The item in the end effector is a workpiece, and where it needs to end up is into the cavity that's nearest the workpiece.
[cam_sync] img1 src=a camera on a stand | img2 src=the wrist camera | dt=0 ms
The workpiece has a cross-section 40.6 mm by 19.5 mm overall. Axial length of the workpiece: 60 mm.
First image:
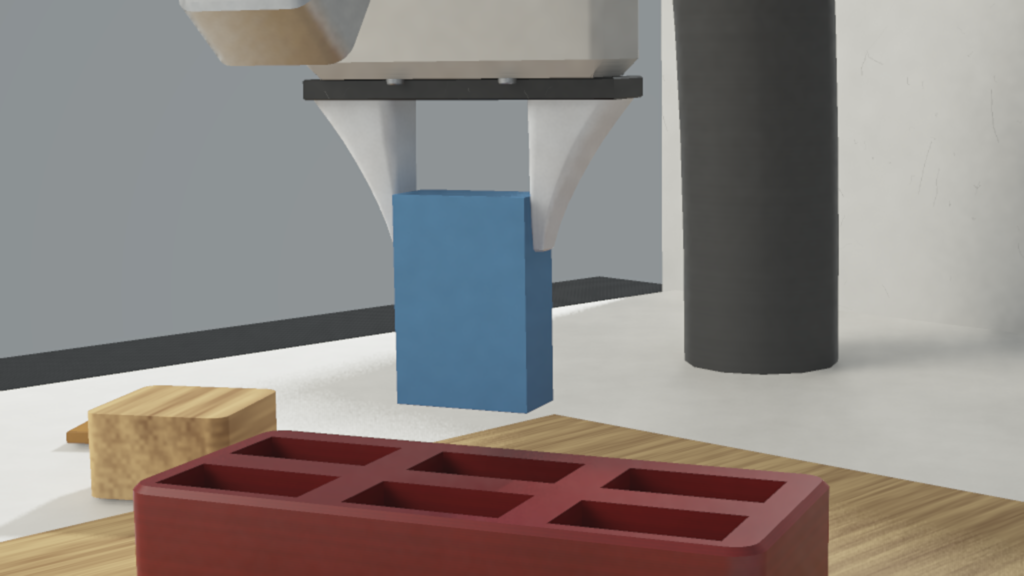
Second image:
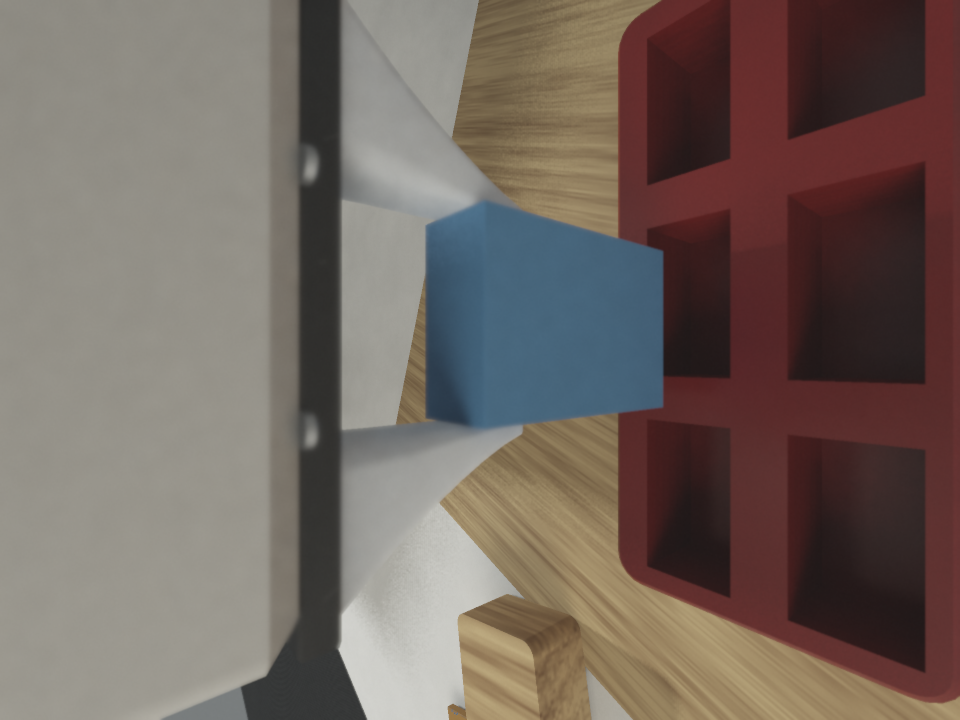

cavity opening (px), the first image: (496, 466)
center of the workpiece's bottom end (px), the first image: (475, 402)
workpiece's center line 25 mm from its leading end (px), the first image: (473, 316)
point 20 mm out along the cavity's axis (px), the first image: (495, 397)
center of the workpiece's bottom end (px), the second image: (629, 331)
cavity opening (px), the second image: (685, 298)
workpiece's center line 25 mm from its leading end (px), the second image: (571, 326)
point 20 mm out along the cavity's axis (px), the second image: (647, 291)
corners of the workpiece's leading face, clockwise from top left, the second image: (600, 263), (663, 251), (663, 407), (600, 401)
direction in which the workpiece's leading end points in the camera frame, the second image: [0.78, 0.00, 0.63]
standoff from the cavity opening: 16.5 mm
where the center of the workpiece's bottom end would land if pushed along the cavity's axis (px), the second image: (661, 333)
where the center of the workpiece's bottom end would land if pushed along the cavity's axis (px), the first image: (476, 458)
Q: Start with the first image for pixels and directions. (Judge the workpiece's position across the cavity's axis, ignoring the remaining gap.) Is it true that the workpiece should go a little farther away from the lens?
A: No
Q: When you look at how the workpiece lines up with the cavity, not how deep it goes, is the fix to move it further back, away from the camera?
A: No
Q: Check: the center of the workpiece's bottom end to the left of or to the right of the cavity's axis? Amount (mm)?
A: 5.6 mm left
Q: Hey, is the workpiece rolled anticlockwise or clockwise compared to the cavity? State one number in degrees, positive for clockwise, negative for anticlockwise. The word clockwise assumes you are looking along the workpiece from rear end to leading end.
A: 0
